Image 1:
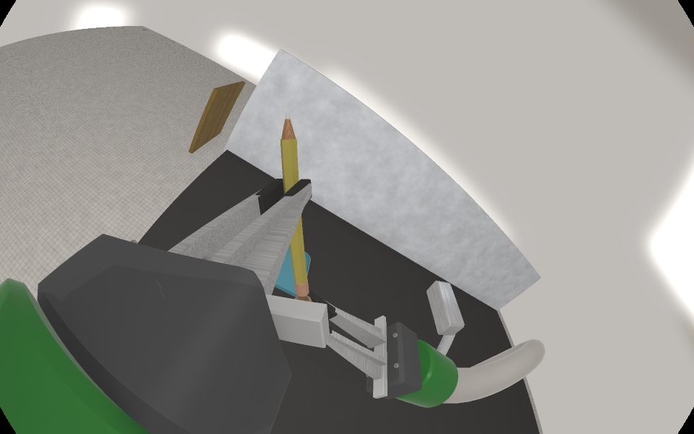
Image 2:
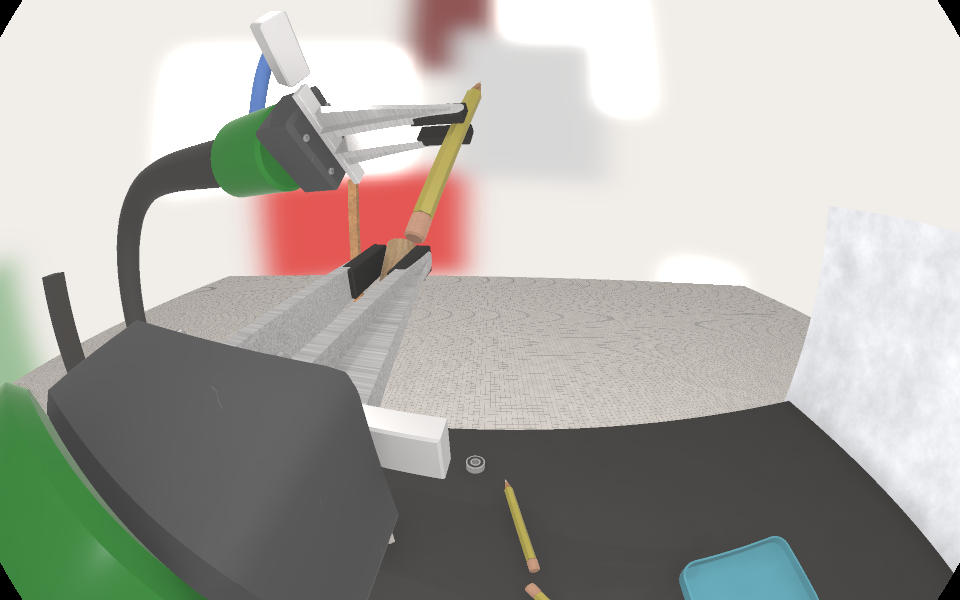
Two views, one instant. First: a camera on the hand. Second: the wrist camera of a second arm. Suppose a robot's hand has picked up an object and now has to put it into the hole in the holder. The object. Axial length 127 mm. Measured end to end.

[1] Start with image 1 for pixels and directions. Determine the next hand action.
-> Tilt the object's tail end 4.2° to the left and 8.5° toward the viewer, pivoting on its leading end. Shift the object 1.7 mm to the left and 4.4 mm toward the viewer. Then push it straight in.
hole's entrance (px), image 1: (302, 301)
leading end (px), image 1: (302, 293)
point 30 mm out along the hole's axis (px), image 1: (295, 273)
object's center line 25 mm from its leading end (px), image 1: (299, 266)
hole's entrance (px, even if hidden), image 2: (402, 245)
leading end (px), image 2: (413, 238)
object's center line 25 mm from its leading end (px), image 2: (430, 195)
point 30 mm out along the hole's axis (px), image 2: (413, 194)
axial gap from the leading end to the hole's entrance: 3.7 mm
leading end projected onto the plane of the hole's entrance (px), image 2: (412, 245)
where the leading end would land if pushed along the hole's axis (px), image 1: (303, 296)
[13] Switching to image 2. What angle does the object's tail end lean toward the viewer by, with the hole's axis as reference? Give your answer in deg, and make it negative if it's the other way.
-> 4.2
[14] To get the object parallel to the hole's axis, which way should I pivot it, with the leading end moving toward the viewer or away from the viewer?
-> toward
